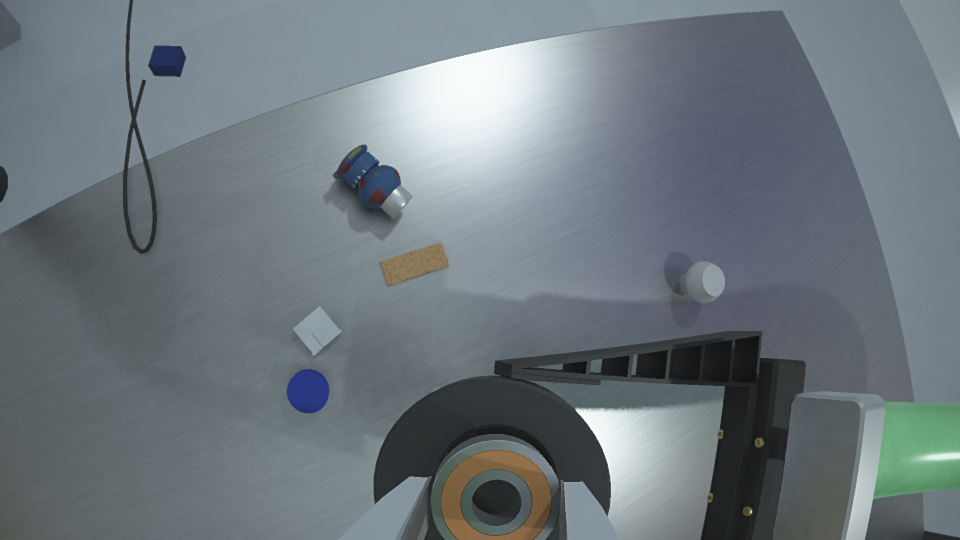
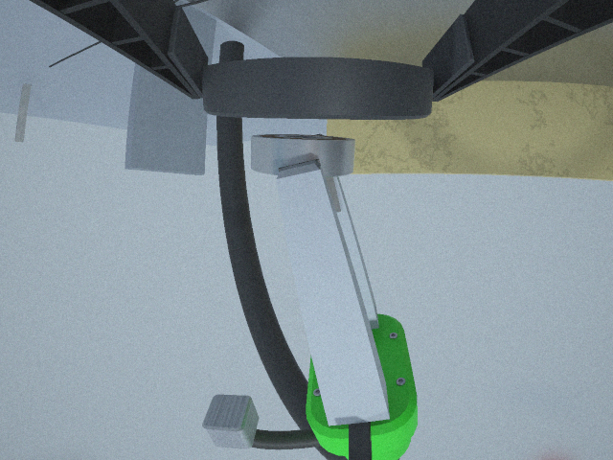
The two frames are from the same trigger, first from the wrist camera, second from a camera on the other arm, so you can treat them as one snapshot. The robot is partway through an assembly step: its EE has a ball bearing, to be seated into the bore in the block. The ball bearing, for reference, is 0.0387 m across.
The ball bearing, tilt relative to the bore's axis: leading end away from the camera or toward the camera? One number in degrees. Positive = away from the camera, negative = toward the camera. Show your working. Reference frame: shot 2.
Leading end at (303, 136)
10 mm back along its center line: (302, 163)
If it were straight, that would be at (303, 162)
The difference has a component of 0.7 px toward the camera
At about 0.62 px/mm, that's 0.7 / 0.62 = 1.1 mm
Its tail end leans asin(1.1 / 10) = 6° that way, so its leading end points away from the camera
So: 6

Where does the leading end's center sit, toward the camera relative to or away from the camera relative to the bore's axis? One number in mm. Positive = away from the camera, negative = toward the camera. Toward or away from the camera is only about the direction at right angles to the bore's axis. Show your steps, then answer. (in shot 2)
Shot 2: leading end at (303, 136), bore at (303, 107)
Shot 1: leading end at (494, 492), bore at (496, 483)
Let g be the gap along the axis, d the offset away from shot 2's camera, and s the offset to the right in shot 2
s ≈ 0.0 mm
In shot 2 it looks 10.9 mm out along the axis: 1.0 g - 0.08 d = 10.9
In shot 1 it looks 0.0 mm across the axis (right is positive): -1.0 d + 0.09 s = 0.0
Solving: g = 10.9 mm, d = 0.0 mm
So: 0.0

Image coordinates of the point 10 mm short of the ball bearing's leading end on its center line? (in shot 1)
(496, 501)

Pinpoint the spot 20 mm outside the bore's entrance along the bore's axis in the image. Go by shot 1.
(492, 500)

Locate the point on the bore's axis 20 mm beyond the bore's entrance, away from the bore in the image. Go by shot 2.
(303, 160)

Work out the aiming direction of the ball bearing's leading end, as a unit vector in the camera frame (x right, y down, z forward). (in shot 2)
[0.04, -0.95, -0.32]

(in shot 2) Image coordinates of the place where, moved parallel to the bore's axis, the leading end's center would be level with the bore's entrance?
(303, 107)

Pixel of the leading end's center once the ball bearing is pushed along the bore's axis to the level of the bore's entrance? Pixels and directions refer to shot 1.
(496, 483)
